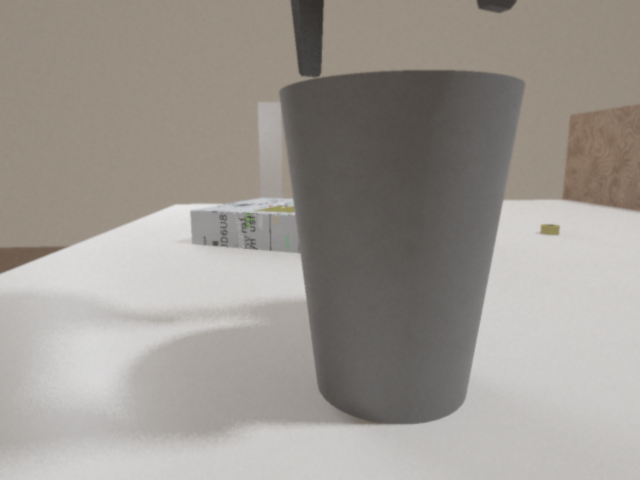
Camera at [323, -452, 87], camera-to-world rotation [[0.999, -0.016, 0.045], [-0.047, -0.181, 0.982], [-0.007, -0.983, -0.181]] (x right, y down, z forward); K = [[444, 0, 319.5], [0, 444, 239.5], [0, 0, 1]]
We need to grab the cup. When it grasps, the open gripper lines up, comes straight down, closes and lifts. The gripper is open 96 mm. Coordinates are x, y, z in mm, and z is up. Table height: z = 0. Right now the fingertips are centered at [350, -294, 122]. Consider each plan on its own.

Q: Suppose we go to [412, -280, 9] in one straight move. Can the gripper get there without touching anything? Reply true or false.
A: true

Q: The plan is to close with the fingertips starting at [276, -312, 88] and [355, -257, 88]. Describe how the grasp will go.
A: A finger hits the cup on the way in.

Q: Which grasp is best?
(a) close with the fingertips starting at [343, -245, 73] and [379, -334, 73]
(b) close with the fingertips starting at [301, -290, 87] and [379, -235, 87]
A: (a)

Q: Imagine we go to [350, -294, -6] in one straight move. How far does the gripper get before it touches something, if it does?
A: About 121 mm

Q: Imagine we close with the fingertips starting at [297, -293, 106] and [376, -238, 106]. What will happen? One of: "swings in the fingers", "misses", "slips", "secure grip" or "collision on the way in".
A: slips

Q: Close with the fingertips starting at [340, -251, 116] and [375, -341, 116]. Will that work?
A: No

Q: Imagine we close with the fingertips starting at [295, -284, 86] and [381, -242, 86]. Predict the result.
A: It slips out as the fingers close.

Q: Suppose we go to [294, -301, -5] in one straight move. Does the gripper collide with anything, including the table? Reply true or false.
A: true

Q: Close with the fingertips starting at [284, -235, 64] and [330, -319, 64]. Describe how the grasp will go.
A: A finger hits the cup on the way in.

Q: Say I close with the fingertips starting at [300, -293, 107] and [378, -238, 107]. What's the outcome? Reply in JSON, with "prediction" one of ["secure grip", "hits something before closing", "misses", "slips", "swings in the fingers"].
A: {"prediction": "slips"}

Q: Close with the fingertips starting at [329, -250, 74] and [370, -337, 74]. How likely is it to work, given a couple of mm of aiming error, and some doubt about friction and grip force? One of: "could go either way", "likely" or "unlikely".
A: likely
